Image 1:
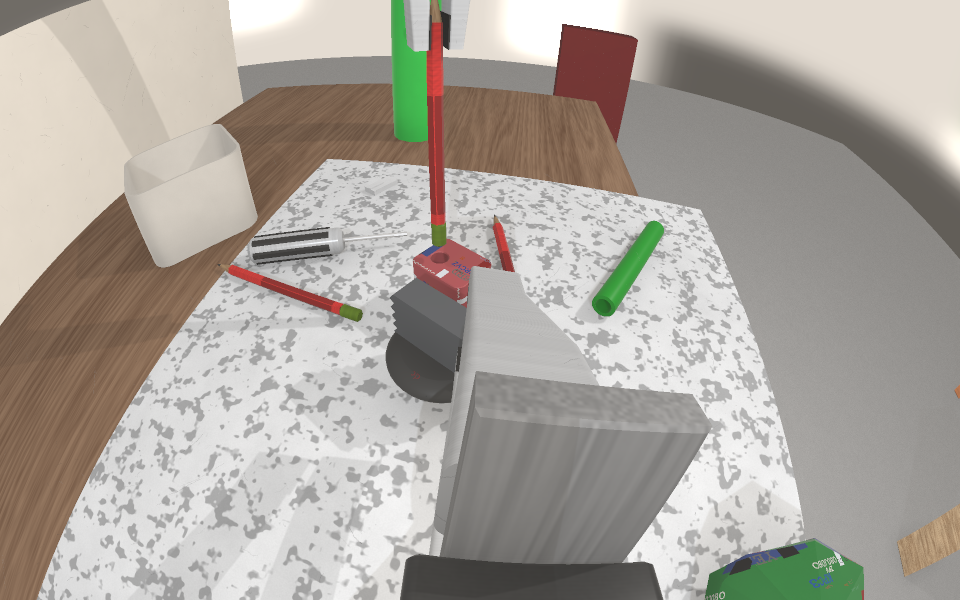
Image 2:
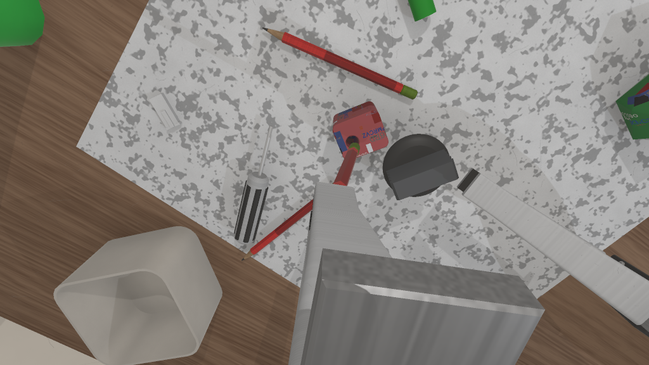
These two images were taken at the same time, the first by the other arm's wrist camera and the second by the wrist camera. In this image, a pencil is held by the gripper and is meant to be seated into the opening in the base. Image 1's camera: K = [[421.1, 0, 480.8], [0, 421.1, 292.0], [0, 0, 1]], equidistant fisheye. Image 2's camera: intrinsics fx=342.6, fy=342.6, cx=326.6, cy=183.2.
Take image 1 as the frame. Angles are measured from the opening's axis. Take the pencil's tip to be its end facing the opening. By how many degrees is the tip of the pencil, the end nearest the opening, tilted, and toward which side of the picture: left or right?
2° to the right
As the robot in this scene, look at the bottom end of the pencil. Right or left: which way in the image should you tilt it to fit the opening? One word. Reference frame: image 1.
left
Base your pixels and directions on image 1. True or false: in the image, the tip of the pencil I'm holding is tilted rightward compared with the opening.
True
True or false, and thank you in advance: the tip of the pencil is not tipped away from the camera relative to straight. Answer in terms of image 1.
True
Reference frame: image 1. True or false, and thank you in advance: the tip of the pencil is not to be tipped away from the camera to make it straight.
False
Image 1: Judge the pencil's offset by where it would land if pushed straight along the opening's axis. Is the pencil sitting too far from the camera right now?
No
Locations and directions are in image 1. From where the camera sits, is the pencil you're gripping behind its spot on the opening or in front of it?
In front
